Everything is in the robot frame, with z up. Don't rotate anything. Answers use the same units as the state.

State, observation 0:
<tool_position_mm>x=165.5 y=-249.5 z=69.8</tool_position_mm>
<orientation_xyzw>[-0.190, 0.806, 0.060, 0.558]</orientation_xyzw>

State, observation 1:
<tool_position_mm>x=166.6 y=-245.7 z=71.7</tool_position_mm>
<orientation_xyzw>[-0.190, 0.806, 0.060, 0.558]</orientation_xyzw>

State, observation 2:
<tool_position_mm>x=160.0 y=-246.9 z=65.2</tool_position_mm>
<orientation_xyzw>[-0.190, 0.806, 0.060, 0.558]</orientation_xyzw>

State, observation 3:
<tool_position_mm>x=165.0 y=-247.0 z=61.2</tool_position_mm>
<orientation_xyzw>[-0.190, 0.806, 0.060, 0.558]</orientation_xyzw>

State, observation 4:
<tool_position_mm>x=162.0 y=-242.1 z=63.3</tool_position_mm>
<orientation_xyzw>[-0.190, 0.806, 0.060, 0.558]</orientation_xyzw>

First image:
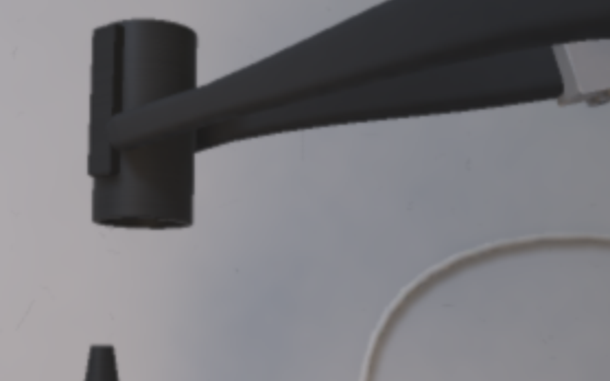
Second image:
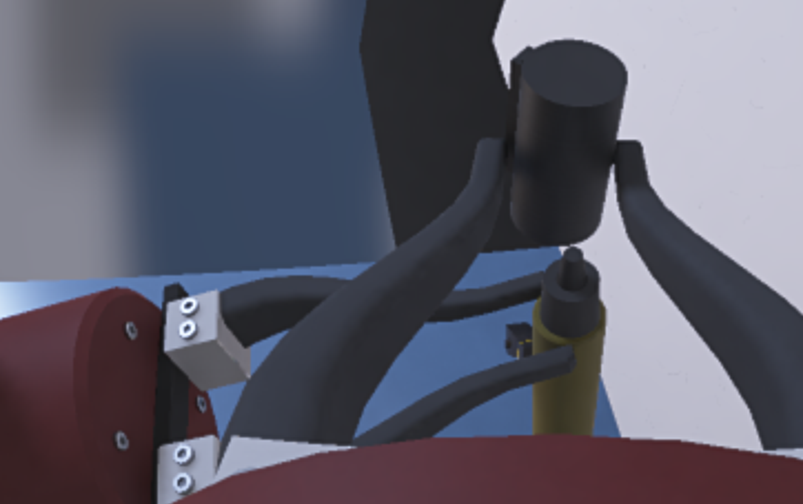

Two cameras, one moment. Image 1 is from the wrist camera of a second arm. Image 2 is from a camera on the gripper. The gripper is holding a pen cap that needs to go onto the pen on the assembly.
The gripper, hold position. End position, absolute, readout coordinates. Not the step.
x=162.0 y=-242.1 z=63.3
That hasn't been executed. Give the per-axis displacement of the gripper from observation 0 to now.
x=-3.5 y=7.4 z=-6.5
